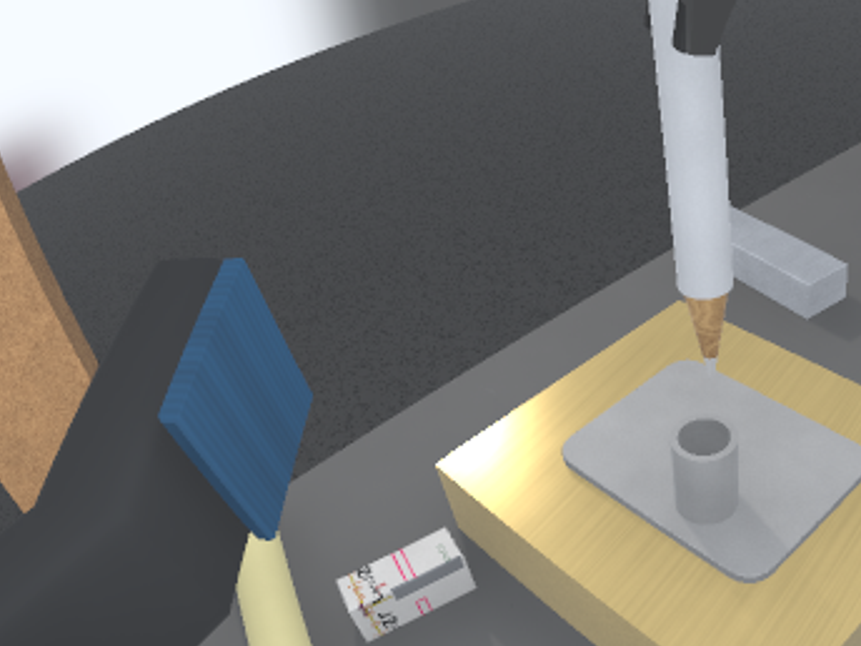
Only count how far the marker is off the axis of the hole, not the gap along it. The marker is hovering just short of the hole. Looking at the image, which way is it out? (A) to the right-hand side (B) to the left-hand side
A
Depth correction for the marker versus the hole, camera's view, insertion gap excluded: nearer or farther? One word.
nearer
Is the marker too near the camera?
No
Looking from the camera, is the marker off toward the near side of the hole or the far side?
Far side
